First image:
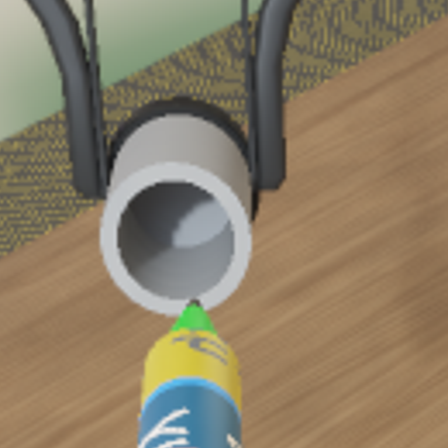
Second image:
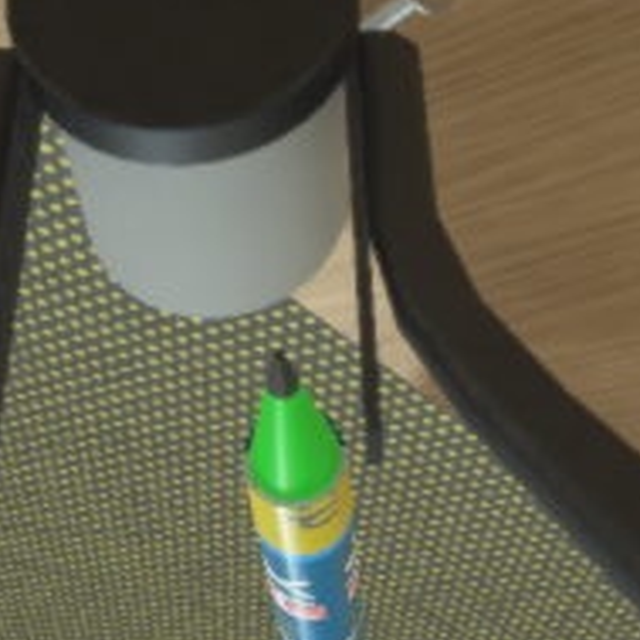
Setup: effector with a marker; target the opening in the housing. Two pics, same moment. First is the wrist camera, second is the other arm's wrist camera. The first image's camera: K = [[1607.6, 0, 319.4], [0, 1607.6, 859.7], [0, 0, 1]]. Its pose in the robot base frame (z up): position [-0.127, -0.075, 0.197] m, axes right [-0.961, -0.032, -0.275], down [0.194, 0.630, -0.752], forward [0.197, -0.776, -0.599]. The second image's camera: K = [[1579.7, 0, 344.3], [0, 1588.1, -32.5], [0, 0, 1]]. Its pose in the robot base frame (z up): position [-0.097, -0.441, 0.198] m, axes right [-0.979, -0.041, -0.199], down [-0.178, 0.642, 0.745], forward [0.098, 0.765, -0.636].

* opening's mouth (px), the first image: (175, 241)
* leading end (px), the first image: (194, 301)
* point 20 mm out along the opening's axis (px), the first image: (170, 288)
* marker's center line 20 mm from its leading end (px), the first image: (192, 358)
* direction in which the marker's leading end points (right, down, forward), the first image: [-0.05, -0.63, 0.77]
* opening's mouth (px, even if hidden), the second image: (217, 198)
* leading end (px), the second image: (278, 356)
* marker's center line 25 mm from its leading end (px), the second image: (294, 455)
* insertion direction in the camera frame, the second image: [-0.02, -0.63, -0.77]
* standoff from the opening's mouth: 28.6 mm
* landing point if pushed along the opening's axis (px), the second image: (260, 208)
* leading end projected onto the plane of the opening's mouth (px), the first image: (200, 232)

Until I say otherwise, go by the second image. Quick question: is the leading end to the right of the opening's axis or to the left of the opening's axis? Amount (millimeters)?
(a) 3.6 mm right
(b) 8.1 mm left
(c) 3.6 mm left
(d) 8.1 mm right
a

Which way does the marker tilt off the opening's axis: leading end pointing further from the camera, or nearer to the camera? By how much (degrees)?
0°

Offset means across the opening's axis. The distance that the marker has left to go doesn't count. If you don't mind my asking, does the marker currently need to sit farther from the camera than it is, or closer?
farther

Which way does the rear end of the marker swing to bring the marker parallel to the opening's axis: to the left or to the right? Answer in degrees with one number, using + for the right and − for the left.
-1

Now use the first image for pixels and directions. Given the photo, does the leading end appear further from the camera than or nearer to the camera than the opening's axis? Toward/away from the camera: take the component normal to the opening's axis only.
nearer

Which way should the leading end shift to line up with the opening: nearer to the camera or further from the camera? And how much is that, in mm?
further, 1.9 mm
